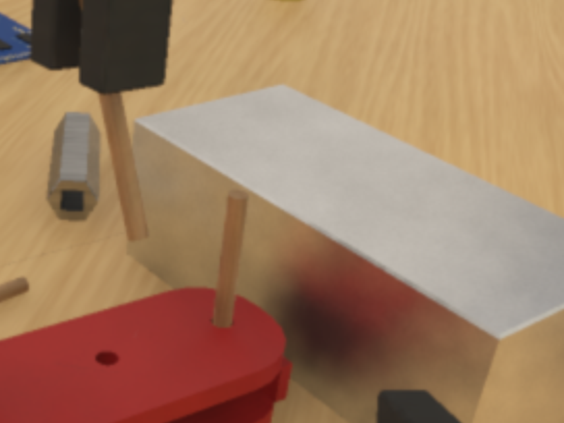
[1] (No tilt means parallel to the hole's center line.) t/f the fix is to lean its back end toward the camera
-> true
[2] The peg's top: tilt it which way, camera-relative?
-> Toward the camera.
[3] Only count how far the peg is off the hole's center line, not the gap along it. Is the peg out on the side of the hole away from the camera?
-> Yes
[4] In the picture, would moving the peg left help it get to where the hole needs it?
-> Yes
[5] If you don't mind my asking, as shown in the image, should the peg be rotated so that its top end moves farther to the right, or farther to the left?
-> Its top end should move 14° farther to the right.
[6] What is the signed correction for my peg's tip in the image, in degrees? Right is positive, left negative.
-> -14°
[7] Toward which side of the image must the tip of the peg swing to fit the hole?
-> Left
